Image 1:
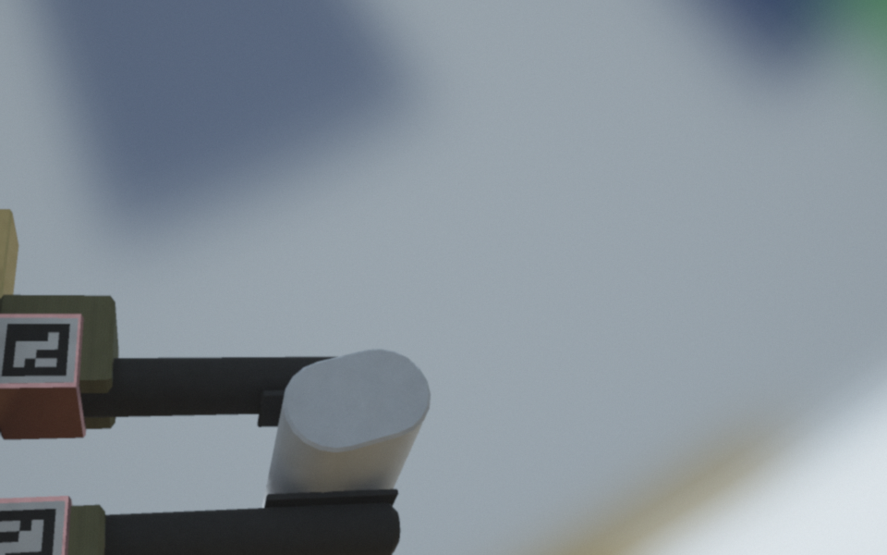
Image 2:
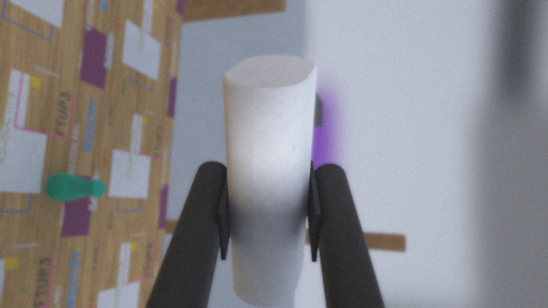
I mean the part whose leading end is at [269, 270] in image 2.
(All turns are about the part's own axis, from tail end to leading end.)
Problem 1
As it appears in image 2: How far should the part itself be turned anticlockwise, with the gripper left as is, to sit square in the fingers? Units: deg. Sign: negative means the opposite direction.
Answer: 15
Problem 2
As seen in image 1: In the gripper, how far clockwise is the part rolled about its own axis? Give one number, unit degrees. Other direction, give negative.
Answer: -15
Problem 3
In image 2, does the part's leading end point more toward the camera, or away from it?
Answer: away
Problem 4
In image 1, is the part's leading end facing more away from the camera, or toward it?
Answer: toward
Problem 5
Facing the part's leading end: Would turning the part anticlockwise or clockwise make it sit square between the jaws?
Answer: clockwise
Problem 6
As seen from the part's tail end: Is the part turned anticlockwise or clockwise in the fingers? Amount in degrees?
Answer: 15° clockwise
